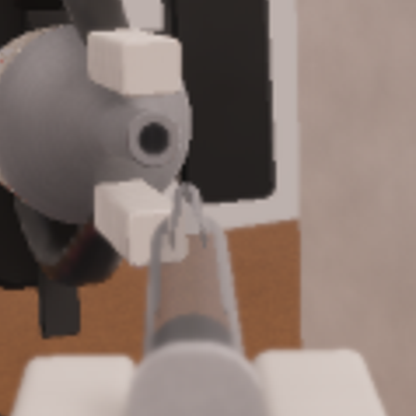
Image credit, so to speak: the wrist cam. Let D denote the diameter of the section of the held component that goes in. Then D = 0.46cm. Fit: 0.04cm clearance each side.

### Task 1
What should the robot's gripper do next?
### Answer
Swing the held component's back end 14° up in the image and 14° farther from the camera, pivoting on its tip. Move the held component 6.7 mm up in the image and 0.8 mm farther from the camera. Then push it straight in.
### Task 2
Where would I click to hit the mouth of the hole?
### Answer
(154, 139)
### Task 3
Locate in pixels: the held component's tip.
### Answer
(186, 196)
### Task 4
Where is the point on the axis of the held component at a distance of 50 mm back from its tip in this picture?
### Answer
(192, 353)
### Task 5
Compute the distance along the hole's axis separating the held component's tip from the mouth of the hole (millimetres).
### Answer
25.7 mm
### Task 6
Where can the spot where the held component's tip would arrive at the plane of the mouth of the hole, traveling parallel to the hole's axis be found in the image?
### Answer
(137, 177)
